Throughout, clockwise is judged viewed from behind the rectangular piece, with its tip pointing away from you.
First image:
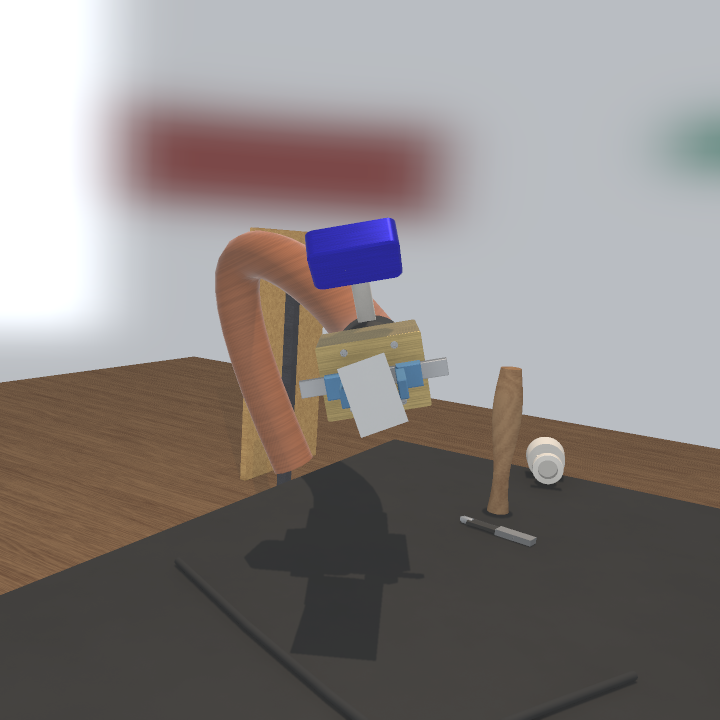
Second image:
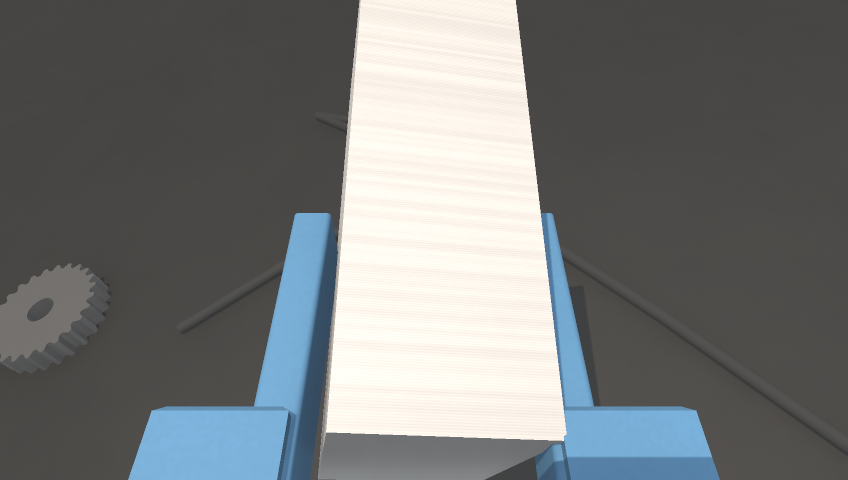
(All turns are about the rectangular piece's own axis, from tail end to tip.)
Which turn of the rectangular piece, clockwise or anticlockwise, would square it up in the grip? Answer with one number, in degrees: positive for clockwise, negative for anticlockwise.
-10
